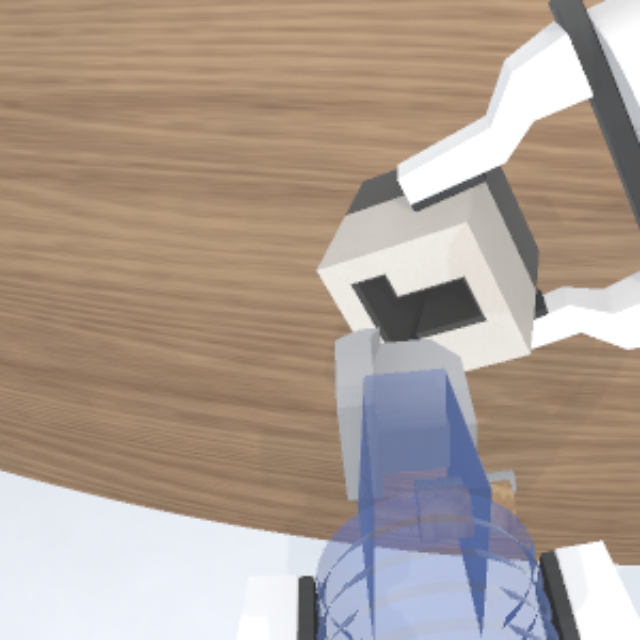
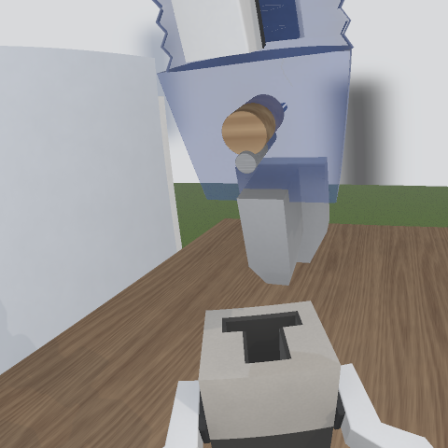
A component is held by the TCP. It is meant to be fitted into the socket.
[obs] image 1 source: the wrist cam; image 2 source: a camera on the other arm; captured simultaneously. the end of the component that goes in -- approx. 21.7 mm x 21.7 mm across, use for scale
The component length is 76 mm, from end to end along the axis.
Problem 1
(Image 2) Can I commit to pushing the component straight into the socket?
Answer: No. Tilt the component's tail end 3.5° to the right and 15.9° further from the camera, pivoting on its tip. Twist it 23.4° anticlockwise, as seen from its tail end. Move the component 6.2 mm to the left. Then guide it straight in.
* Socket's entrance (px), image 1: (424, 313)
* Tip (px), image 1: (396, 353)
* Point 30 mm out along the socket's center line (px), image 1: (396, 407)
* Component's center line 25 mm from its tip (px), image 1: (408, 445)
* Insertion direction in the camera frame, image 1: [0.23, -0.41, 0.88]
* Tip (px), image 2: (283, 268)
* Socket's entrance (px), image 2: (263, 335)
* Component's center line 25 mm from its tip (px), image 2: (273, 181)
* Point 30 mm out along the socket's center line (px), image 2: (258, 238)
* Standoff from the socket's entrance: 21.5 mm
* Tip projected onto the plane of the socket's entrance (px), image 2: (285, 335)
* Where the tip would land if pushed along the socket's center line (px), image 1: (416, 290)
